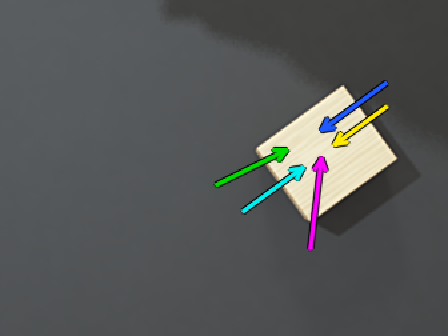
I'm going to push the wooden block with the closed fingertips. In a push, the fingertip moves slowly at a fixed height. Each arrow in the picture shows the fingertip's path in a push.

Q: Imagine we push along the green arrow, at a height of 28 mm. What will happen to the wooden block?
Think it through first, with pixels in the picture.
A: The push goes from (216, 184) to (286, 150).
In the picture, it goes mostly right.
The center of mass is at (323, 154).
The push's line passes above the center of mass.
Pushing right, above the center of mass, turns it clockwise.
Answer: It slides, and turns clockwise by about 15° (seen from above).
